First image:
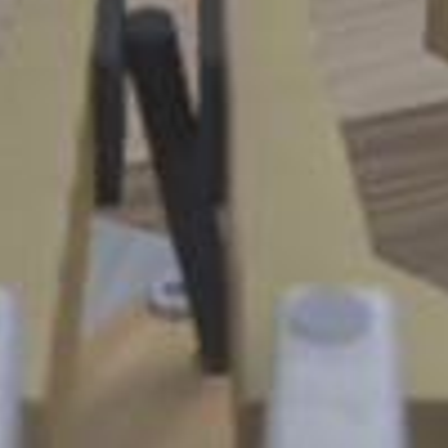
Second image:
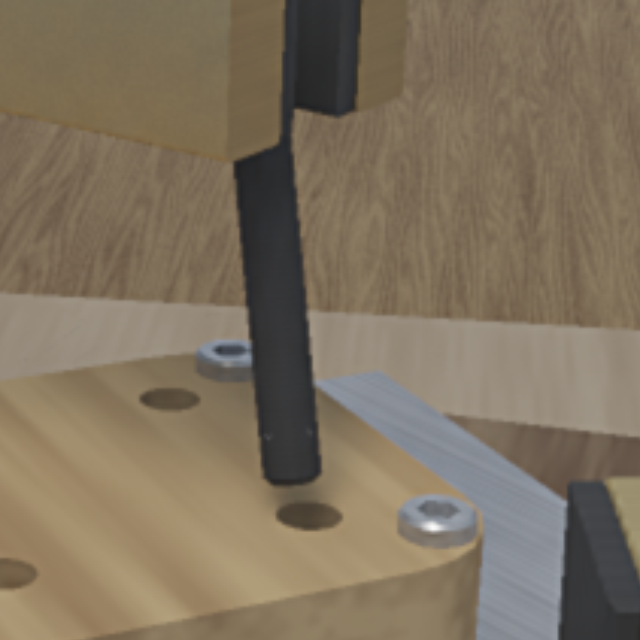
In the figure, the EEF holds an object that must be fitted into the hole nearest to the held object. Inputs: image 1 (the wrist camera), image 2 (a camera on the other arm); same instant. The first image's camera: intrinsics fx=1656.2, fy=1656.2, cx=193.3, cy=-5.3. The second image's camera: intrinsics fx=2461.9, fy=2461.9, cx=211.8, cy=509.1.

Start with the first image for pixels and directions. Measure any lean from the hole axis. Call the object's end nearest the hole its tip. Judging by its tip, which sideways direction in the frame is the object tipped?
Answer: Right
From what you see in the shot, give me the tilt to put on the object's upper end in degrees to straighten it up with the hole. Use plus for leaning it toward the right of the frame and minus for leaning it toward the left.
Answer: 9°
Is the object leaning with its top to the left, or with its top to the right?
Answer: Top to the left
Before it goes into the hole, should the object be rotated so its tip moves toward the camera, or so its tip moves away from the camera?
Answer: It should be rotated so its tip moves toward the camera.
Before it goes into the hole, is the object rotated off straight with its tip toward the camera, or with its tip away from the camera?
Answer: It's rotated with its tip away from the camera.
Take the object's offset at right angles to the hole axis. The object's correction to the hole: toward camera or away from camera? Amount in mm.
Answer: Away from camera, 1 mm.
